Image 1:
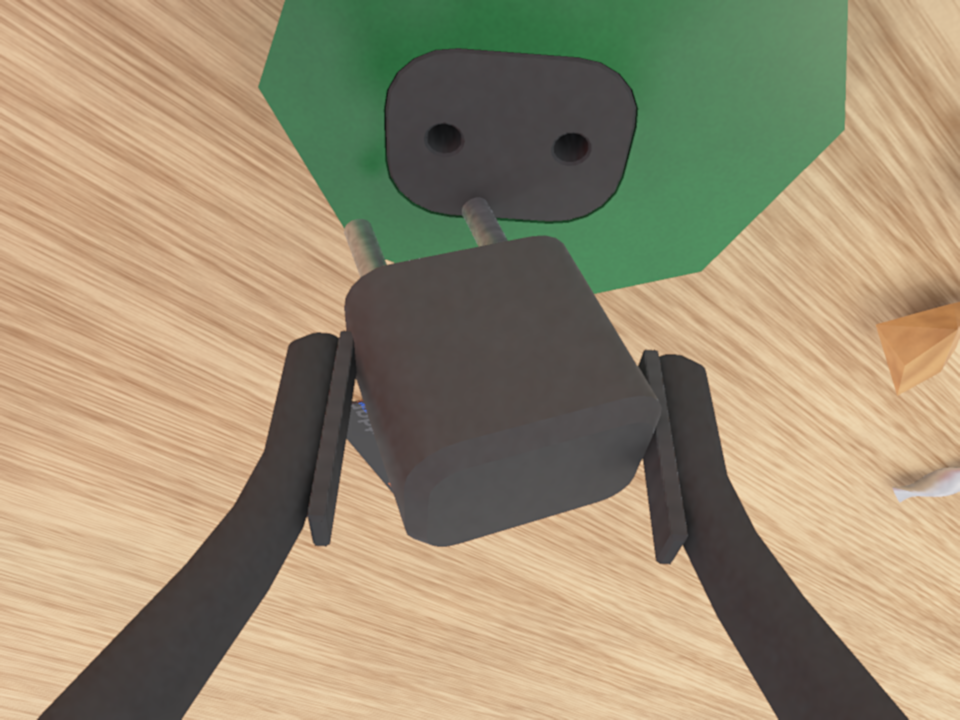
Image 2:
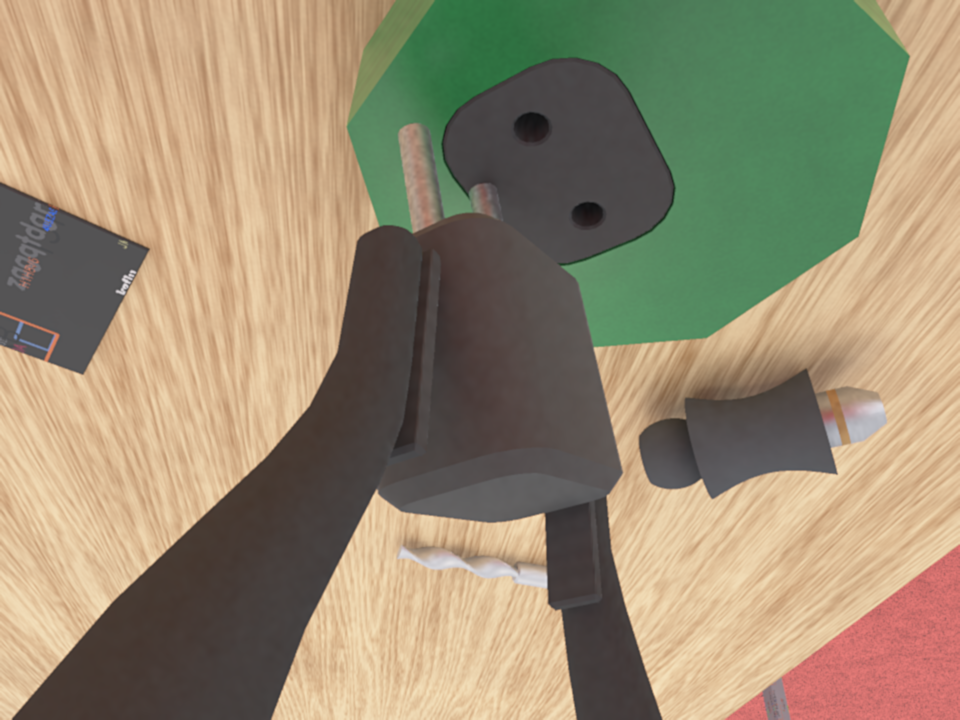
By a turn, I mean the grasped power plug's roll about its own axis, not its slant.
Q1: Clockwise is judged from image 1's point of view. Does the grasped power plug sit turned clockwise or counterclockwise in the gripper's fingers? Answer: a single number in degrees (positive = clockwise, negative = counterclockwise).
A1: 0

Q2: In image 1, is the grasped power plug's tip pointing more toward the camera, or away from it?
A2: away

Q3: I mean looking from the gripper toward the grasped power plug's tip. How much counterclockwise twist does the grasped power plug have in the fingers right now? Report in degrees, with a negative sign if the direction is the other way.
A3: 0
